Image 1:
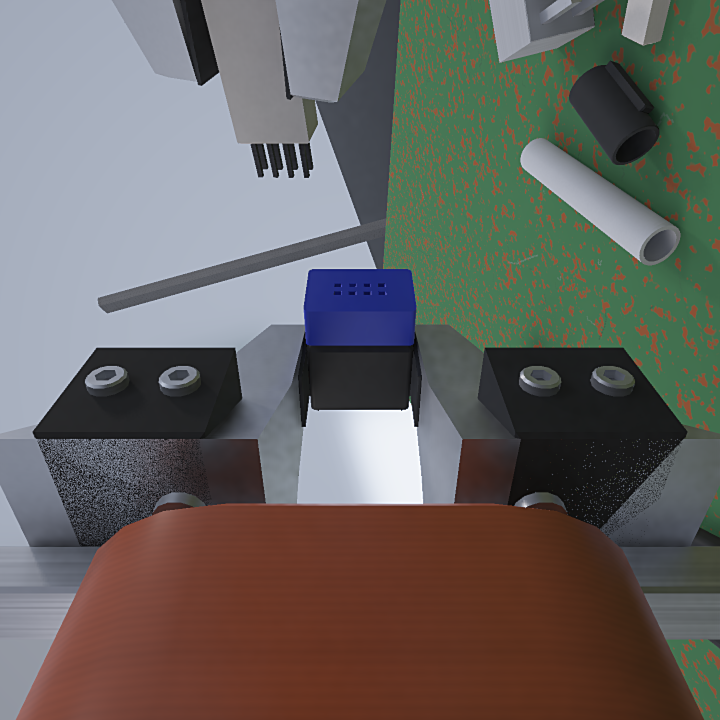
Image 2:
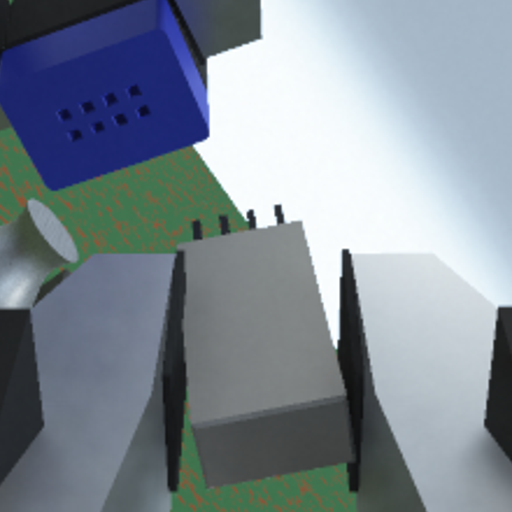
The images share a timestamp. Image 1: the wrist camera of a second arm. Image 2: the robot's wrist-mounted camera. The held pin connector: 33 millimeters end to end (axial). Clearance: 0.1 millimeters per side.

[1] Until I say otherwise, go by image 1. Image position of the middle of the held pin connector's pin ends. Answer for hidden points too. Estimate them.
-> [286, 172]
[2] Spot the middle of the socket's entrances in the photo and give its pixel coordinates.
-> [359, 288]
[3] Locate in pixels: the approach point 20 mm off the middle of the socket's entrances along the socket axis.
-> [359, 175]
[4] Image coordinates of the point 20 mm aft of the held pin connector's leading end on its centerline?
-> [258, 34]
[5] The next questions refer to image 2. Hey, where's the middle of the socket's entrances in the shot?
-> [103, 113]
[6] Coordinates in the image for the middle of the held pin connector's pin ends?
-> [239, 228]
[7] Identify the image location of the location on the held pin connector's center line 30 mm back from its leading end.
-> [270, 417]
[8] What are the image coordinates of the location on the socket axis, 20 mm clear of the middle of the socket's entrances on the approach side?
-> [95, 229]
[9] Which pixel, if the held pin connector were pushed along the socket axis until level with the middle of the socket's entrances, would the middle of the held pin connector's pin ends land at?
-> [232, 124]
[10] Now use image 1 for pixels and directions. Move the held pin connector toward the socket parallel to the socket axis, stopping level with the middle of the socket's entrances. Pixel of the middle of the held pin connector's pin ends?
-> [294, 271]
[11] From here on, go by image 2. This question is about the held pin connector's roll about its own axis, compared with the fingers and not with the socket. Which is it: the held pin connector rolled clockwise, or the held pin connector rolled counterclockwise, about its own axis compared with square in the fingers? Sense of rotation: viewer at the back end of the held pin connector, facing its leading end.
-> Counterclockwise
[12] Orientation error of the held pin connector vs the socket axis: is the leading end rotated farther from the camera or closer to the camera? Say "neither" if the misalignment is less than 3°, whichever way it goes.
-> Farther
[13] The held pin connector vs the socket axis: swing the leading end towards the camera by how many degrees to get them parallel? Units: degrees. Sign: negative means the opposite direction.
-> 9
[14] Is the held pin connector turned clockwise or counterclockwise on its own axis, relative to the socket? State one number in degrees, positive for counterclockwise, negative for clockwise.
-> -10
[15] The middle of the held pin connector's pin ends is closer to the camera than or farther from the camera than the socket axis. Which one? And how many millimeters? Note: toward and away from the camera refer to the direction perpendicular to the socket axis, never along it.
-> Farther, 1.0 mm
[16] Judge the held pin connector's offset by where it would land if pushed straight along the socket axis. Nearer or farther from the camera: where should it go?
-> nearer
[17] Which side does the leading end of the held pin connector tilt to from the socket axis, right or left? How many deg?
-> Left, 2°
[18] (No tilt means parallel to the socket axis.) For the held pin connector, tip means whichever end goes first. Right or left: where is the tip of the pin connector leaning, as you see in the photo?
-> left
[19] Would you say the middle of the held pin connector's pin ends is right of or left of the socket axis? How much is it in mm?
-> Right, 13.2 mm
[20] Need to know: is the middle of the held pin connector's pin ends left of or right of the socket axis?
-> Right
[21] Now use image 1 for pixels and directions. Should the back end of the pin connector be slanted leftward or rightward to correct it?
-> It should be slanted rightward.
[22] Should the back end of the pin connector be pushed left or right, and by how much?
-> Right, 5°
